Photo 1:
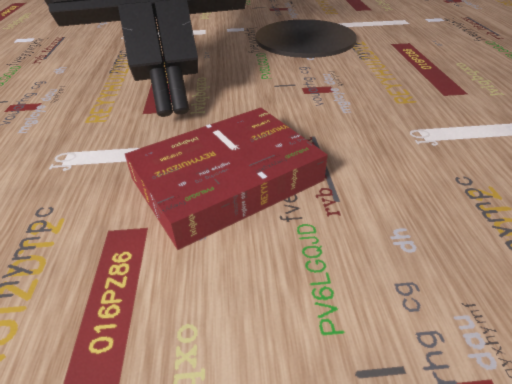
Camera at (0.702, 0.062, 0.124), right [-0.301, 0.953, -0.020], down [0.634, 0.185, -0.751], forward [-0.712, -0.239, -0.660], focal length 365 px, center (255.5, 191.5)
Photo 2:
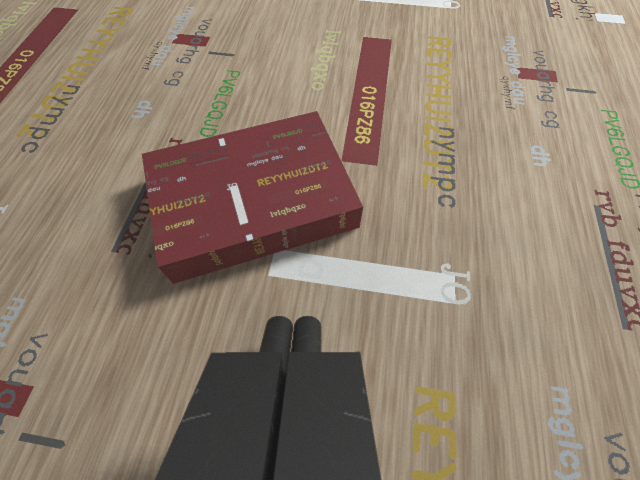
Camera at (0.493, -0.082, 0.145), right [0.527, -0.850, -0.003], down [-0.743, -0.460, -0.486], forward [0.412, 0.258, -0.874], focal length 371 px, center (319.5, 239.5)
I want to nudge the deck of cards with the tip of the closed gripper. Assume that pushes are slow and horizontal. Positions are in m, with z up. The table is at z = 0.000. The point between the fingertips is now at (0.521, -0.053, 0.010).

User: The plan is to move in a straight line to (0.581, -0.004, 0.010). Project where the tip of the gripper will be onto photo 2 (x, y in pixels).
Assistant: (278, 166)

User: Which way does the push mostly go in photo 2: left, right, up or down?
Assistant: up

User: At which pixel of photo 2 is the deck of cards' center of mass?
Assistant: (250, 190)

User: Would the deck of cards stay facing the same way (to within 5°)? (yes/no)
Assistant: no
